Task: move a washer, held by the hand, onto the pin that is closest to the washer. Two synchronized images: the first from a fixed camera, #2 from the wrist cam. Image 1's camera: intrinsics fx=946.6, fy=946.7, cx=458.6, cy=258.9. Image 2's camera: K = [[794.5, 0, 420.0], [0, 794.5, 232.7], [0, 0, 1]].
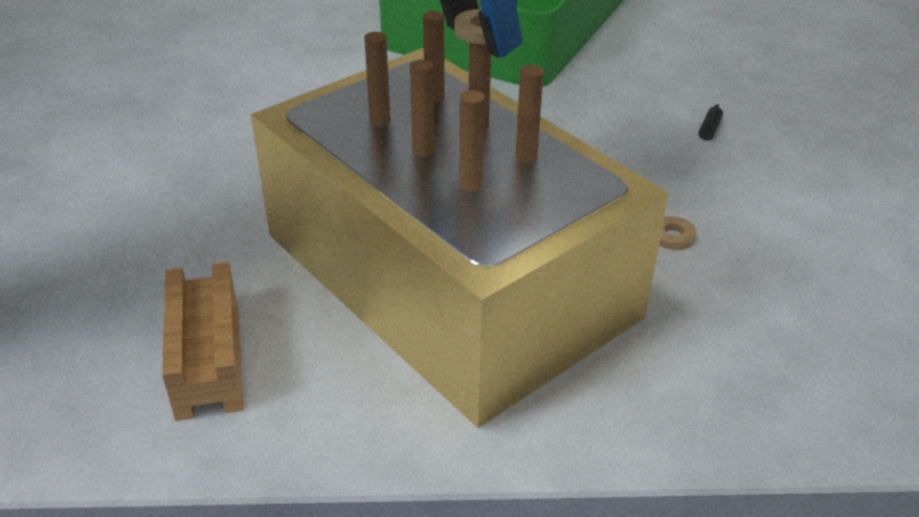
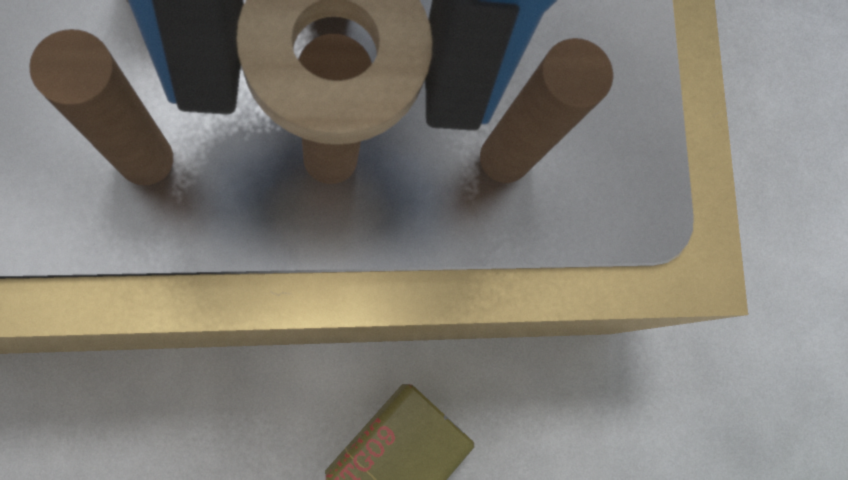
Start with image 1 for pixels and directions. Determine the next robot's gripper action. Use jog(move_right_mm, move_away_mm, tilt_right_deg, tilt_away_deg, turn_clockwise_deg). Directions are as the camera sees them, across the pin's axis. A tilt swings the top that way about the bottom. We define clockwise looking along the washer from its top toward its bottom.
jog(-0.1, 0.0, 0, 0, 0)
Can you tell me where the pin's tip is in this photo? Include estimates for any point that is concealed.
(480, 41)
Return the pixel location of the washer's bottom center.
(480, 31)
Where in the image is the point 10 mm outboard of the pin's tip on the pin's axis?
(480, 23)
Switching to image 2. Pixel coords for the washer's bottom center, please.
(335, 55)
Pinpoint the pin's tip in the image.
(335, 69)
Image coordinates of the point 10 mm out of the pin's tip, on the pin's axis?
(336, 41)
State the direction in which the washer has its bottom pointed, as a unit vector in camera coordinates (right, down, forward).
[-0.12, 0.17, 0.98]
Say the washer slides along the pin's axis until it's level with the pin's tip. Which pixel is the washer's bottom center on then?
(334, 70)
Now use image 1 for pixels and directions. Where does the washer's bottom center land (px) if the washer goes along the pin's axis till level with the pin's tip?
(480, 41)
